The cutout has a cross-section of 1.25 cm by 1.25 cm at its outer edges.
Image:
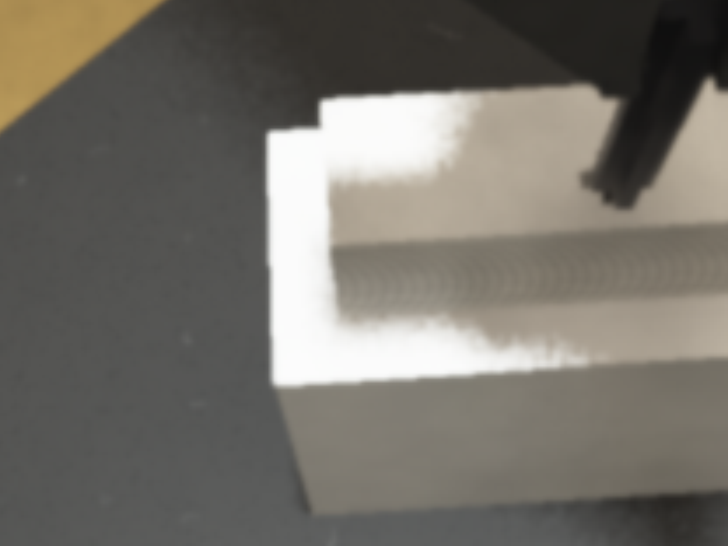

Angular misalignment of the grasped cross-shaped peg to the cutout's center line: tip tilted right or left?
Left

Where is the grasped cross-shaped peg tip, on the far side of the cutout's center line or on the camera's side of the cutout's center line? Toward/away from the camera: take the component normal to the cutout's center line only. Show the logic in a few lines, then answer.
Tip at [620, 181], cutout at [609, 178]
Gap along the axis ≈ 6.7 mm
Pushed straight in, it lands at [617, 195]
Its miss has a component of 15.6 px towards the camera
Scale that way ≈ 4.28 px/mm
Offset = 15.6 / 4.28 = 3.6 mm
So: Camera's side

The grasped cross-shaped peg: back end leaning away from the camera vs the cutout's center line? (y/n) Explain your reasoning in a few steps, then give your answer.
Tip at [620, 181]
50 mm back along its center line: [657, 99]
If it were straight, that would be at [651, 57]
The difference has a component of 38.1 px towards the camera
At about 4.95 px/mm, that's 38.1 / 4.95 = 7.7 mm
Its back end leans asin(7.7 / 50) = 9° that way, so its tip points away from the camera
So: No

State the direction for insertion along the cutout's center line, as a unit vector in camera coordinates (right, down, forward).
[0.02, 0.42, 0.91]

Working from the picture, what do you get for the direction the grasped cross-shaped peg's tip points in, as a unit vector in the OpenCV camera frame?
[0.01, 0.26, 0.96]
